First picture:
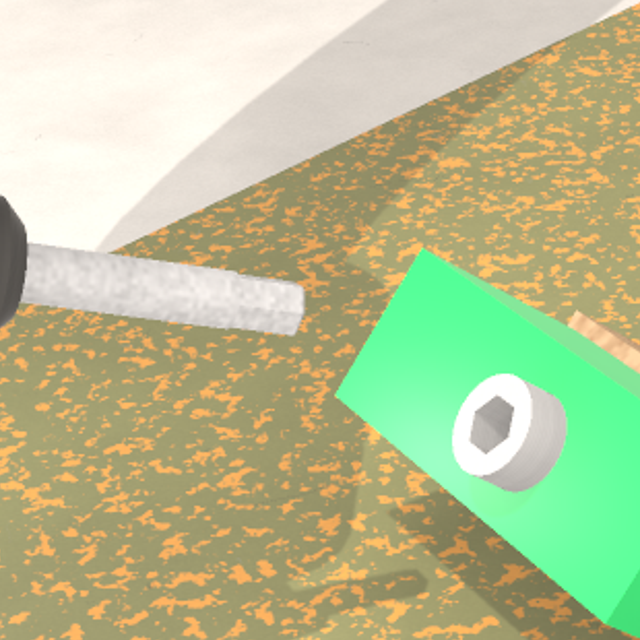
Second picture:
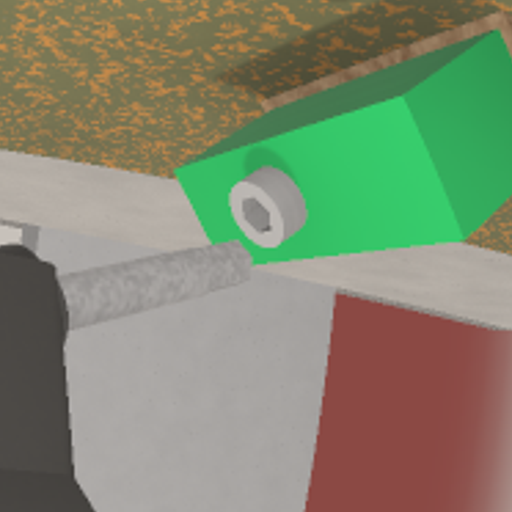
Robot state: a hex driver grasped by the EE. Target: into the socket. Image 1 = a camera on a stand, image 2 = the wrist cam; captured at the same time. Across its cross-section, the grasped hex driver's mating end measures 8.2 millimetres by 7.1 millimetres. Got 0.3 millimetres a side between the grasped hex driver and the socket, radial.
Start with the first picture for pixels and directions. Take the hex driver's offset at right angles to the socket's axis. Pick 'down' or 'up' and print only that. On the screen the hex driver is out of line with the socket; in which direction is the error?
up
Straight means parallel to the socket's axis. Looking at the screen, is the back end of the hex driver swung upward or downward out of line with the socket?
downward
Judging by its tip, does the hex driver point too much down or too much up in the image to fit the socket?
up
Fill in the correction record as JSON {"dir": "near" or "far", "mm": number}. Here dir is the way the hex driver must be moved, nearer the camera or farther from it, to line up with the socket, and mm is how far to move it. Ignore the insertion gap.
{"dir": "near", "mm": 21.4}
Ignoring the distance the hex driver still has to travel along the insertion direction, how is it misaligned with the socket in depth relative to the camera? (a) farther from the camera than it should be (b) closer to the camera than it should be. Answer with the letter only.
a
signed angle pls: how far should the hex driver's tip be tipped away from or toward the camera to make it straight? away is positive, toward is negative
+13°
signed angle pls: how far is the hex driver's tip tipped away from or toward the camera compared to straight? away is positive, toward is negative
-13°
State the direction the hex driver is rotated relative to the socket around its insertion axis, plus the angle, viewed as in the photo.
counterclockwise, 8°
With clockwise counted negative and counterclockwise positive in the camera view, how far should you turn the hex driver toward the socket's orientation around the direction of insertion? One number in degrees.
-8°
